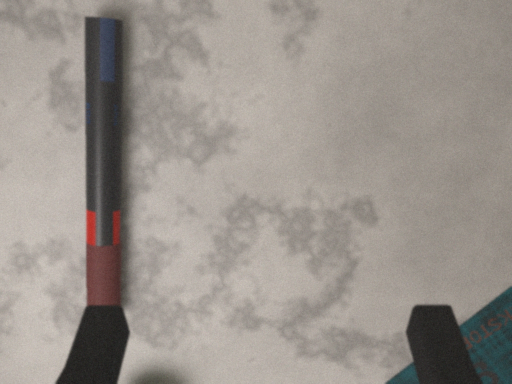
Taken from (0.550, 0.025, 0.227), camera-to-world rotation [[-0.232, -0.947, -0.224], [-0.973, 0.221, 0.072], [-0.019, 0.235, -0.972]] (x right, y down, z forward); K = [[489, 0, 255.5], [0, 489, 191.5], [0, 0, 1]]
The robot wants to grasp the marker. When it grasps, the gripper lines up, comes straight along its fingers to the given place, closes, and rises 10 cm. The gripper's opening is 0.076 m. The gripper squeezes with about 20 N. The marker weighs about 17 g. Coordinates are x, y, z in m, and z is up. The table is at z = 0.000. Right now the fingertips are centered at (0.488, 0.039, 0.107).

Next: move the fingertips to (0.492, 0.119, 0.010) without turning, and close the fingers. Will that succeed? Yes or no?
Yes
